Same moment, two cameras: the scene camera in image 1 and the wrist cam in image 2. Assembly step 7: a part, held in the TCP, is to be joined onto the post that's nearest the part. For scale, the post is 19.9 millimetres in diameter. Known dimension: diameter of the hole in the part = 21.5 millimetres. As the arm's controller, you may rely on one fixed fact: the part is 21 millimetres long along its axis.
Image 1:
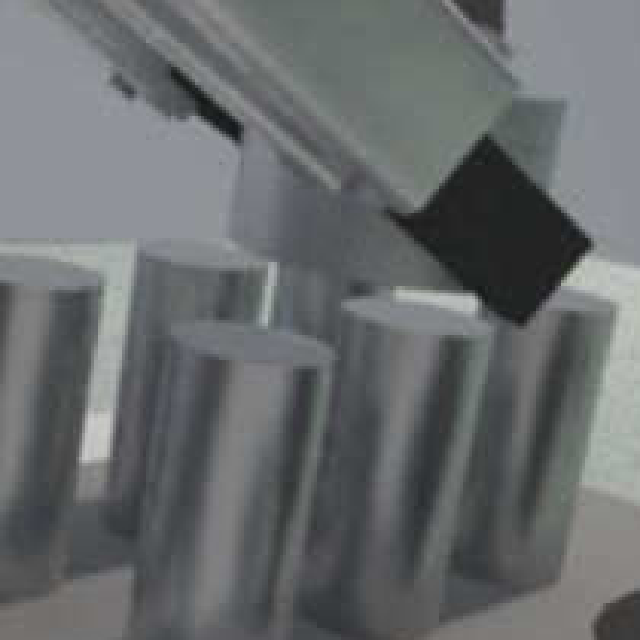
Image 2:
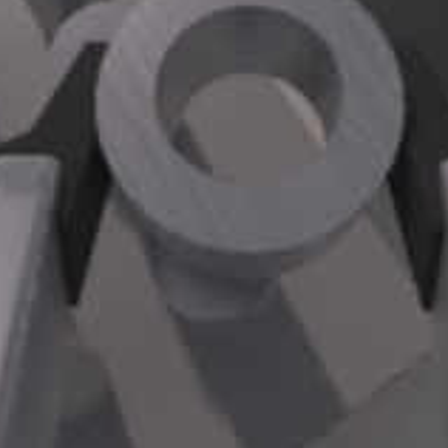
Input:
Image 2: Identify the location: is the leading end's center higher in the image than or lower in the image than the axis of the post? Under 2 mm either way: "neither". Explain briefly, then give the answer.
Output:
Leading end at [248, 144], post at [213, 244]
Gap along the axis ≈ 12.5 mm
Pushed straight on, it lands at [248, 168]
Its miss has a component of 76.1 px toward the top of the picture
Scale that way ≈ 6.79 px/mm
Offset = 76.1 / 6.79 = 11.2 mm
So: Higher
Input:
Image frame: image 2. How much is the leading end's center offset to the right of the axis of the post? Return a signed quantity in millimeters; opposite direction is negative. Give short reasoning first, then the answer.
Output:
Leading end at [248, 144], post at [213, 244]
Gap along the axis ≈ 12.5 mm
Pushed straight on, it lands at [248, 168]
Its miss has a component of 35.4 px to the right
Scale that way ≈ 6.55 px/mm
Offset = 35.4 / 6.55 = 5.4 mm
So: 5.4
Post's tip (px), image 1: [252, 342]
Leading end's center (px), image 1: [376, 257]
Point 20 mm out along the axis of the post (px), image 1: [279, 176]
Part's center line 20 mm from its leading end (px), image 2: [248, 91]
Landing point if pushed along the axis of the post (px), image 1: [358, 360]
